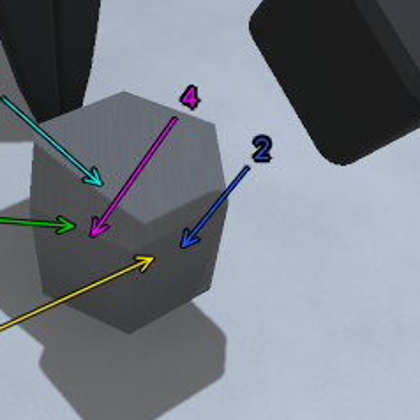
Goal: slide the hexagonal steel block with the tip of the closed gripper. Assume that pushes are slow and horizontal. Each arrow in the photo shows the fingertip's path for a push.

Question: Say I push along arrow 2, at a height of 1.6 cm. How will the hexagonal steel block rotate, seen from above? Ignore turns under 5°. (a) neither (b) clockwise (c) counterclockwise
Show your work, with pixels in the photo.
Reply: The push goes from (247, 167) to (183, 245).
In the photo, it goes mostly down.
The center of mass is at (126, 211). Projected to the push's height, it's at (126, 218).
The push's line passes right of the center of mass.
Pushing down, right of the center of mass, turns it clockwise.
Answer: b
